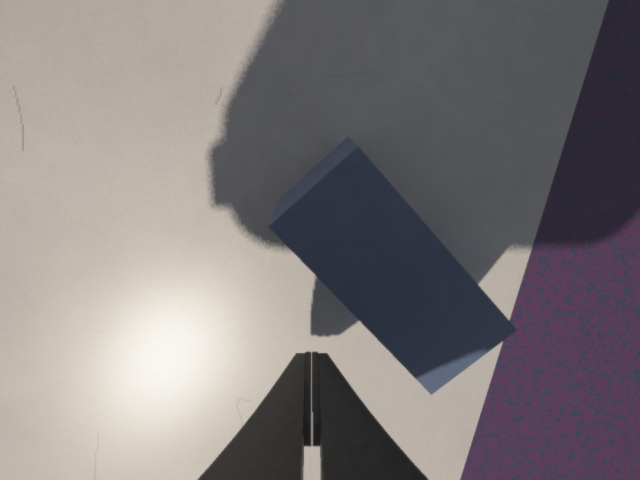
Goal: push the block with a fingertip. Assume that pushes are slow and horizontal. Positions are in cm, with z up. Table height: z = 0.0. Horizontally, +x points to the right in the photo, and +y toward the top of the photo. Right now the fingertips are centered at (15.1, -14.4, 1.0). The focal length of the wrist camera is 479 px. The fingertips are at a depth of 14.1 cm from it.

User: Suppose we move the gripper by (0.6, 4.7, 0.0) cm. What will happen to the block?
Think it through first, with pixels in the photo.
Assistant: The push goes from (311, 361) to (333, 203).
In the photo, it goes mostly up.
The center of mass is at (387, 260). Projected to the push's height, it's at (385, 254).
The push's line passes left of the center of mass.
Pushing up, left of the center of mass, turns it clockwise.
Answer: It slides, and turns clockwise by about 35° (seen from above).
